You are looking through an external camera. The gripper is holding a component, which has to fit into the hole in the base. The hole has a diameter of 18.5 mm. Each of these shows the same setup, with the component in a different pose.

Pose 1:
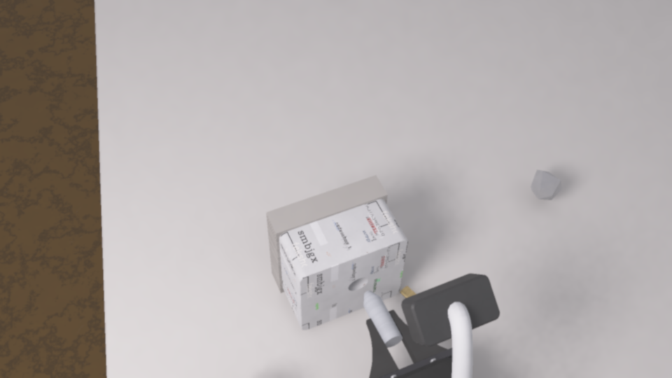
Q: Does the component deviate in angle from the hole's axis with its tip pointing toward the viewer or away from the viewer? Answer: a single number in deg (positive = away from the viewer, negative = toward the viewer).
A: 2
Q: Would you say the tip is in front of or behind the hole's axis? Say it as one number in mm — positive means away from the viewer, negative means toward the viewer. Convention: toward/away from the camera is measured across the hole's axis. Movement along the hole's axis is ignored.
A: 4.1
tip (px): (367, 292)
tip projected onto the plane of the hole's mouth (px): (362, 284)
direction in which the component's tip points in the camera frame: [-0.40, -0.72, 0.57]

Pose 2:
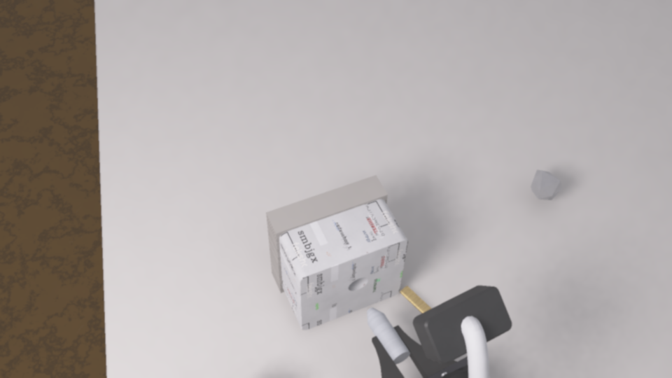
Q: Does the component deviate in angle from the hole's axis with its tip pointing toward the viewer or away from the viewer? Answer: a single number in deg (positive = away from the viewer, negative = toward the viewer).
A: 1
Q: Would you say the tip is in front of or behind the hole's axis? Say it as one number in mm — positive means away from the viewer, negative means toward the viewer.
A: 4.6
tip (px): (370, 310)
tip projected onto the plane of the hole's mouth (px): (358, 286)
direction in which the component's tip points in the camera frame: [-0.48, -0.69, 0.55]

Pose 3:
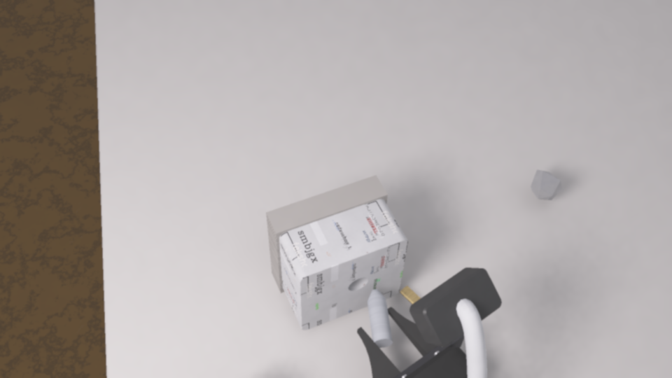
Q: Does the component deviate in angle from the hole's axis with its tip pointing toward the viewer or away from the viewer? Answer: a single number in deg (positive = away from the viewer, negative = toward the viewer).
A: 6
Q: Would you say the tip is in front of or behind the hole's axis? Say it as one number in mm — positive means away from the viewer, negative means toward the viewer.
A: 21.7
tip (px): (375, 291)
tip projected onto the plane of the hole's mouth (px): (373, 288)
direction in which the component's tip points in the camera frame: [-0.10, -0.79, 0.60]

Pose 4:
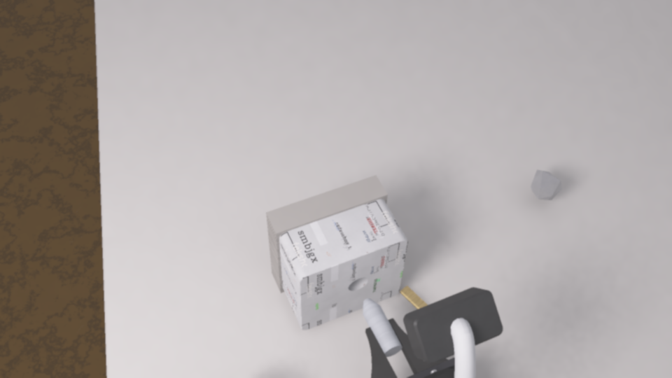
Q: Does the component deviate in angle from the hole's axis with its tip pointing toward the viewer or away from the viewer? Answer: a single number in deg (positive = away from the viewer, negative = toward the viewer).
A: 0
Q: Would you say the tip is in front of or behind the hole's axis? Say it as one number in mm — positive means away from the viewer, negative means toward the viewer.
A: 0.0
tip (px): (366, 300)
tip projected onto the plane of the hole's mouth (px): (358, 284)
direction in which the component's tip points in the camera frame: [-0.40, -0.74, 0.54]

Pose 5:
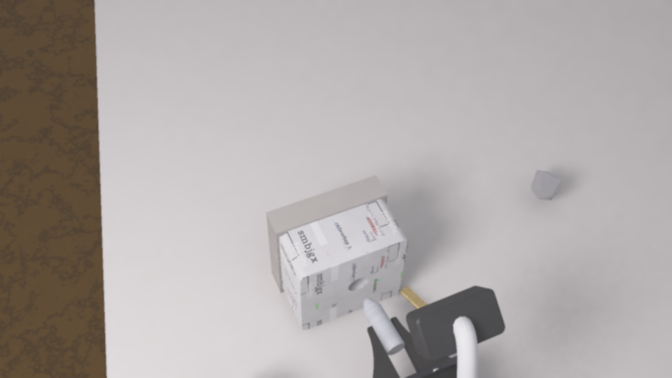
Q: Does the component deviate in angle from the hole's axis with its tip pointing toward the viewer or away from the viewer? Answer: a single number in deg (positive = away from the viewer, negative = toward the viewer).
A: -1
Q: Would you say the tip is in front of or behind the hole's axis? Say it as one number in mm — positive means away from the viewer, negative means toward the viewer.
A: 1.7
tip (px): (366, 300)
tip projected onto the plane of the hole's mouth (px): (358, 284)
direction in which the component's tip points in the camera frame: [-0.46, -0.72, 0.52]

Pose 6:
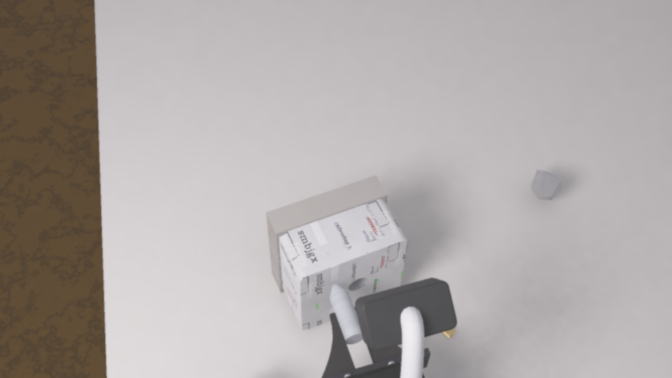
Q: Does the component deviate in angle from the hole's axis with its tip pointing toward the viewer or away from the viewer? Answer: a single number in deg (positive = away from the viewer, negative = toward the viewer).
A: 2
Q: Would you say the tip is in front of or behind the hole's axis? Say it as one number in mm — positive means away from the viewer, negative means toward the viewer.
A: -24.8
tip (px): (335, 285)
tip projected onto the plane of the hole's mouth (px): (333, 282)
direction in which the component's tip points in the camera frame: [-0.30, -0.77, 0.57]

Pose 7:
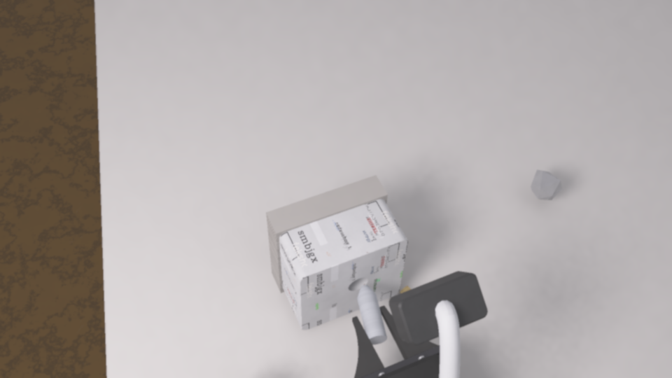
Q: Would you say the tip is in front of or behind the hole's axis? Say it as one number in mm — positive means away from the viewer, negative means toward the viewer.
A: -0.7
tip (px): (364, 286)
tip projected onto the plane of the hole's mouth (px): (361, 281)
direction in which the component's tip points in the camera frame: [-0.19, -0.79, 0.58]

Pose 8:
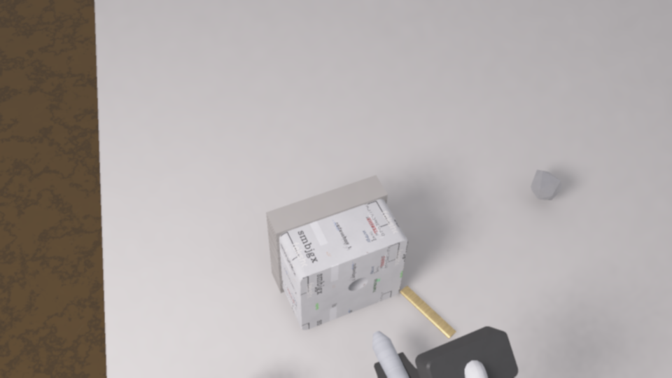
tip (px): (376, 333)
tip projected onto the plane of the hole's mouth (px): (352, 287)
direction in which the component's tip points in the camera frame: [-0.38, -0.75, 0.55]
